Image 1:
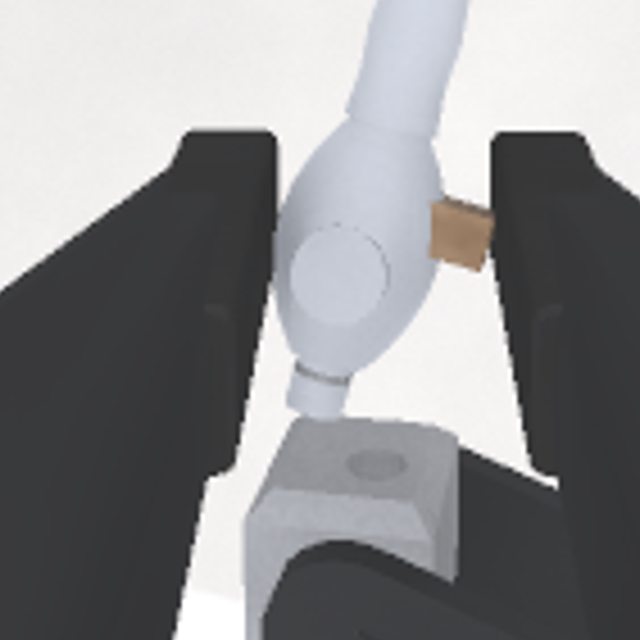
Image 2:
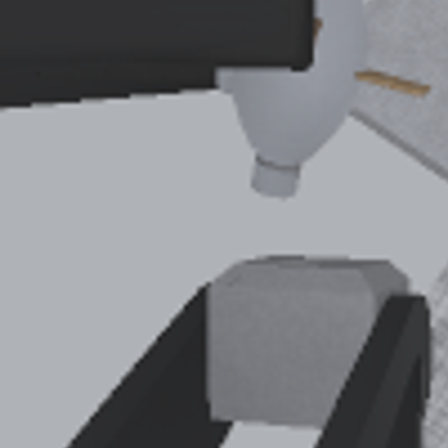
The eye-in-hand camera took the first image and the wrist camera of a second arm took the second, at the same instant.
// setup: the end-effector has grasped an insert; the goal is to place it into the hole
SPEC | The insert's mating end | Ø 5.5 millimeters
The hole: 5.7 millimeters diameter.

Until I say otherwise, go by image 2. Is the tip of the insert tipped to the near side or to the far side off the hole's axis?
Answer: Far side

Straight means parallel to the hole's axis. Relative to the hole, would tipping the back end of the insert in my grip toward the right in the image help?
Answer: No

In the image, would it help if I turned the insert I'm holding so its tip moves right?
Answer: Yes

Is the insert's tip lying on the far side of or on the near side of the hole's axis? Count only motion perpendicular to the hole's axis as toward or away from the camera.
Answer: Far side

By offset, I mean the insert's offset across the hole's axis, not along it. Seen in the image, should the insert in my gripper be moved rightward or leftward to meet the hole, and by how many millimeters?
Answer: Rightward, 3 mm
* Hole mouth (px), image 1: [376, 464]
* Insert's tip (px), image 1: [313, 409]
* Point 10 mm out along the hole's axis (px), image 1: [376, 366]
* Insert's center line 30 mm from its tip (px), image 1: [399, 92]
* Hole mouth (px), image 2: [297, 262]
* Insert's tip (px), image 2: [273, 190]
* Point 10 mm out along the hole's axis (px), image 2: [299, 172]
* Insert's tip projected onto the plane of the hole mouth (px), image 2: [271, 257]
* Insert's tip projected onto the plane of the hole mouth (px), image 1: [313, 487]

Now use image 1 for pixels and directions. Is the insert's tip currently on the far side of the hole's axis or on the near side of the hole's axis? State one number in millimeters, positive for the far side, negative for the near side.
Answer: -4

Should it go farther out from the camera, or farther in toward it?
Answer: Farther out from the camera, 4 mm.
